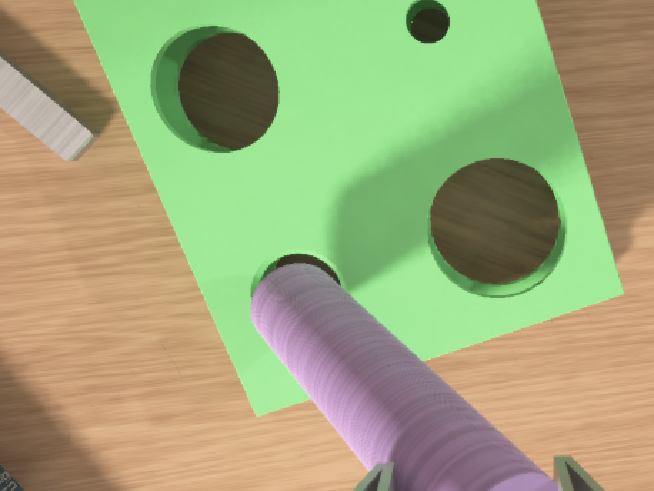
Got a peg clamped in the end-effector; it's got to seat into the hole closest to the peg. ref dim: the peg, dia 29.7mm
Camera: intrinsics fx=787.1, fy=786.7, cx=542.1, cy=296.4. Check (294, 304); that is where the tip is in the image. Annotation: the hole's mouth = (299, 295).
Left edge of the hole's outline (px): (256, 296)
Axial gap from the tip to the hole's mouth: 16.5 mm
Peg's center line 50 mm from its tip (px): (355, 369)

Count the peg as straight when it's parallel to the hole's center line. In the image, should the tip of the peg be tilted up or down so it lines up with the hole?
down

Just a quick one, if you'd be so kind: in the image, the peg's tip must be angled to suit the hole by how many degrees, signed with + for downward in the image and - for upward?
+12°
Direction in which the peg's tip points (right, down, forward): [-0.58, -0.37, 0.72]

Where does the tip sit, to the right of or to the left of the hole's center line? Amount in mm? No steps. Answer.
Right, 1.9 mm

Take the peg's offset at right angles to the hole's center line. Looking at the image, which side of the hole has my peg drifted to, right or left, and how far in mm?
Right, 1.9 mm
